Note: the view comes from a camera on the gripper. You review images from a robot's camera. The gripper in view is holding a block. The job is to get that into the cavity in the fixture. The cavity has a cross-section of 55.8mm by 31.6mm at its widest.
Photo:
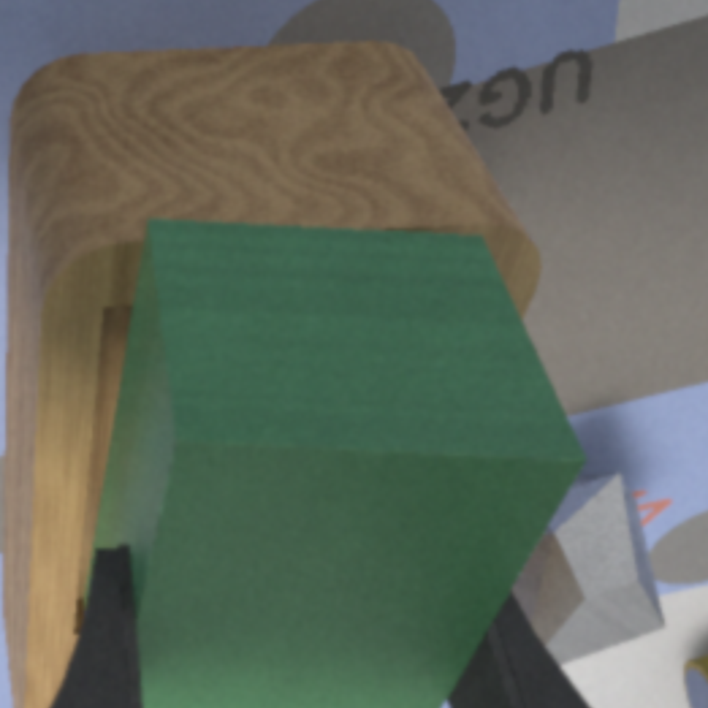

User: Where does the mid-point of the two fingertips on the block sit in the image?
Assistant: [283, 587]

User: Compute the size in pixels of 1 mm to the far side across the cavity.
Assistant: 5.5

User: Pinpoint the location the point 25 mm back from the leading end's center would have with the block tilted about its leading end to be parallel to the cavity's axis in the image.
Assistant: [313, 637]

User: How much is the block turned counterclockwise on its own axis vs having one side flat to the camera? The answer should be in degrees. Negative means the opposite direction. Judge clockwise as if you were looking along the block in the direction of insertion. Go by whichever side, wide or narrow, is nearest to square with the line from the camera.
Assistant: -19

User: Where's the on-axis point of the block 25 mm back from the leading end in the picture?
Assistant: [288, 632]

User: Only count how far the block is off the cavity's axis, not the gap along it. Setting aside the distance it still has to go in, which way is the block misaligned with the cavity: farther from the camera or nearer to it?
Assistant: Nearer

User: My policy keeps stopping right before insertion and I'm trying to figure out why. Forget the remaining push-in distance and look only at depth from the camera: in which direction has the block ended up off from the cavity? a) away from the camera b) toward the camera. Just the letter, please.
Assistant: b

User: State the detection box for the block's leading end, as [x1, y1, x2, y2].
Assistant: [84, 217, 482, 605]

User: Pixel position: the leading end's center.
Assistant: [252, 442]

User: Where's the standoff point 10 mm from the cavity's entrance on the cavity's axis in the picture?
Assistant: [242, 556]

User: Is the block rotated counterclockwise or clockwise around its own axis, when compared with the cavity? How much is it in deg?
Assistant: clockwise, 3 degrees

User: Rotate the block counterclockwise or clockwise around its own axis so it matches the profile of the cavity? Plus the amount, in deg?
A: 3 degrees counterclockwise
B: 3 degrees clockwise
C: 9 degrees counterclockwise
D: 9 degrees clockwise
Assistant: A

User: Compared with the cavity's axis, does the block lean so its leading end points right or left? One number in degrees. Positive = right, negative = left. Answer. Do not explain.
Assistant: +5

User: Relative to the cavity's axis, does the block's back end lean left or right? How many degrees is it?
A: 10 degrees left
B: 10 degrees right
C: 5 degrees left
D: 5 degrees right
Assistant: C

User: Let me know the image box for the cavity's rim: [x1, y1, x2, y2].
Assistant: [73, 289, 425, 635]

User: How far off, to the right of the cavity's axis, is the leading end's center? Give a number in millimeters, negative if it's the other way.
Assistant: +4.4

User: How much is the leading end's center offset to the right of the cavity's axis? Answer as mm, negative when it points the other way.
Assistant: +4.4

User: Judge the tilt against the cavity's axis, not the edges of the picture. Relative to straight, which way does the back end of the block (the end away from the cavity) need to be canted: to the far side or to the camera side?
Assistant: Far side

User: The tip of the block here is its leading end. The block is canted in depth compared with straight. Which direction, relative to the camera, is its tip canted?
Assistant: Away from the camera

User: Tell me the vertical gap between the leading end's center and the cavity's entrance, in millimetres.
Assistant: 2.6 mm

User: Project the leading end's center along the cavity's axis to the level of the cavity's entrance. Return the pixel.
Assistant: [247, 424]

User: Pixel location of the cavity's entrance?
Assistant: [223, 488]
